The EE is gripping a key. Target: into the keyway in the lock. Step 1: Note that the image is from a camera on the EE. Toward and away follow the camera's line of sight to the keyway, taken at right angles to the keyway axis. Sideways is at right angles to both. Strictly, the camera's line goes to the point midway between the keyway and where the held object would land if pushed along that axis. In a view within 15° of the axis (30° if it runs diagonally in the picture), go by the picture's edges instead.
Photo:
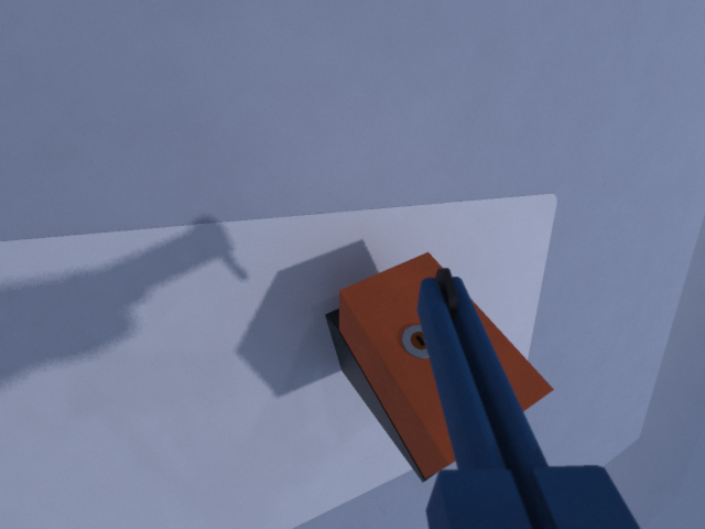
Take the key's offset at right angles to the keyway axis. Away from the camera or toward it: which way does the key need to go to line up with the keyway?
away

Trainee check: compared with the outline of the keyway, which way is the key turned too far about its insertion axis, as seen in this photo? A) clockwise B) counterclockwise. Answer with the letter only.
A

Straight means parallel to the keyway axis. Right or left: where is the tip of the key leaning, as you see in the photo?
right

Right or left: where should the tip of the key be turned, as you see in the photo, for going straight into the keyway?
left

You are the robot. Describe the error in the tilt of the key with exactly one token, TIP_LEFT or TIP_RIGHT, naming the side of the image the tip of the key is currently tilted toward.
TIP_RIGHT

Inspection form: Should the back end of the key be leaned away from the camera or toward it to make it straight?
The back end should be leaned 2° away from the camera.

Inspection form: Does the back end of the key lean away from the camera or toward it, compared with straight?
The back end leans 2° toward the camera.
